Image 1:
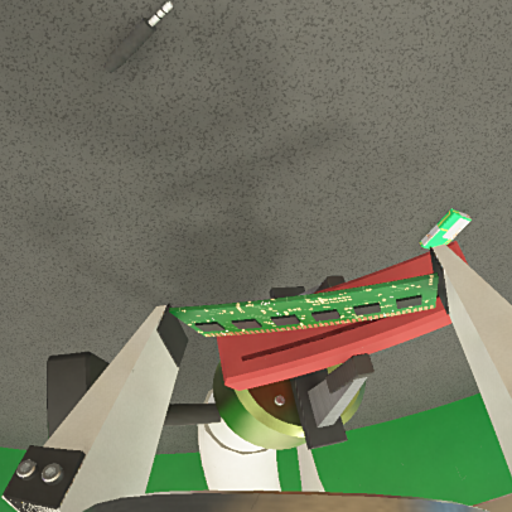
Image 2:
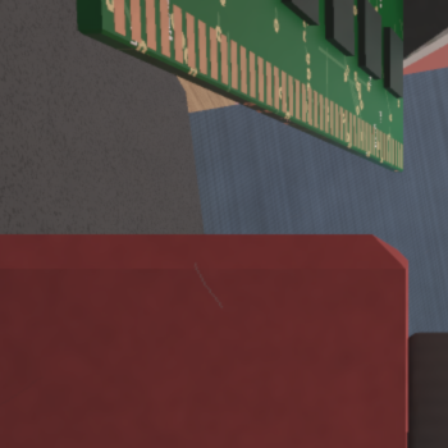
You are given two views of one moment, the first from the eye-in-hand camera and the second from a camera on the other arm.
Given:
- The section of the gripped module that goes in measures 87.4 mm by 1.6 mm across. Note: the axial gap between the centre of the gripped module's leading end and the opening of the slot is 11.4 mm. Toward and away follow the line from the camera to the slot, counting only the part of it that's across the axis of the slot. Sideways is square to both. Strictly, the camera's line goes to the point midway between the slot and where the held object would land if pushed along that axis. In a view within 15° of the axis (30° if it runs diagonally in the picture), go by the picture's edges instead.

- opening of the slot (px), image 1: [347, 328]
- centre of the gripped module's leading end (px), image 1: [315, 325]
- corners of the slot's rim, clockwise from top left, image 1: [244, 355], [449, 287], [451, 292], [245, 360]
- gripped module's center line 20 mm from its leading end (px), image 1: [303, 308]
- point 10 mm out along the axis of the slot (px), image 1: [344, 320]
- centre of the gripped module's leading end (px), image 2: [313, 133]
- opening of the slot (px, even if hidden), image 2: [334, 245]
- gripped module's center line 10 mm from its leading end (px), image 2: [311, 34]
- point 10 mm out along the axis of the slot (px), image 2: [333, 158]
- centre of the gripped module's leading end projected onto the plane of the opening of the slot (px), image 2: [315, 244]
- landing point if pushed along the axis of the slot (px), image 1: [321, 333]

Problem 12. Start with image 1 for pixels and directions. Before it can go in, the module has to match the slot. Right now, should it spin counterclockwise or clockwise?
counterclockwise

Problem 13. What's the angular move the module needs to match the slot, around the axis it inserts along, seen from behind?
11 degrees counterclockwise

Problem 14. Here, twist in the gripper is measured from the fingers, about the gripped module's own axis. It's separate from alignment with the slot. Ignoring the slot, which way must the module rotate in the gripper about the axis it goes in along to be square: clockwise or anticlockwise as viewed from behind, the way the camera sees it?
anticlockwise

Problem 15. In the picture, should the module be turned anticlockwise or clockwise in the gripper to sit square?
anticlockwise

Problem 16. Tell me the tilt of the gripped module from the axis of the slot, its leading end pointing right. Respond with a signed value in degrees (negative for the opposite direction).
0
